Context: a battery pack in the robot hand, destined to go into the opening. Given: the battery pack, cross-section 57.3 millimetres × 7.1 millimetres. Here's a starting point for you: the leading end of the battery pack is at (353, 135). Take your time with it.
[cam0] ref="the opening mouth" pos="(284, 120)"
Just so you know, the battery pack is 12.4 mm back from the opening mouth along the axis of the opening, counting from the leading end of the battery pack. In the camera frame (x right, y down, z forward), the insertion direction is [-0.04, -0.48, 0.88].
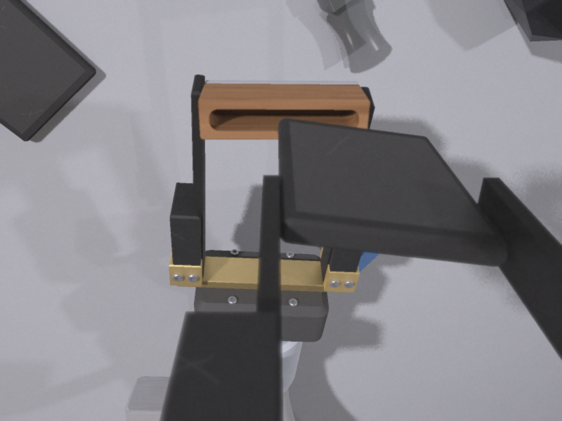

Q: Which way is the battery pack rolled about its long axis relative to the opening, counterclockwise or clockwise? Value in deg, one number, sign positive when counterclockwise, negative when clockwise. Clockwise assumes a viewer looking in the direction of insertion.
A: -7
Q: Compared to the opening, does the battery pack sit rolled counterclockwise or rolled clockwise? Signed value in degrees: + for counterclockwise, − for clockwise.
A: -7
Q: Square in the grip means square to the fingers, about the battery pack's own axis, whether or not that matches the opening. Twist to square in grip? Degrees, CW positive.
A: -7°
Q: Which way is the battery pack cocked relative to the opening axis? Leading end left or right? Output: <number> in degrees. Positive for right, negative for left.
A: +1
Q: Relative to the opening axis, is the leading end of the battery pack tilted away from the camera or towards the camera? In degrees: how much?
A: 1 deg away
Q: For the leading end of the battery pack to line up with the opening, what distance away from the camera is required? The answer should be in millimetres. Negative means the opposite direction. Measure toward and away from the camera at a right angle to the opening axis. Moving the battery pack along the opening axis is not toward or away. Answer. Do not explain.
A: -9.4
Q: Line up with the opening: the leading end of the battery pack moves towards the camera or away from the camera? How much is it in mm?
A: 9.4 mm towards
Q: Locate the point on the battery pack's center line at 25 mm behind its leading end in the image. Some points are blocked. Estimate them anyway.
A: (363, 160)
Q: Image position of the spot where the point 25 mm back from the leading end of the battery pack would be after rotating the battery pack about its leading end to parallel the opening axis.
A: (365, 161)
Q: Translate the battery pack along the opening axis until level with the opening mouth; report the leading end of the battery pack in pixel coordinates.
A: (348, 124)
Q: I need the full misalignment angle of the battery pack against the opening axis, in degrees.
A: 2
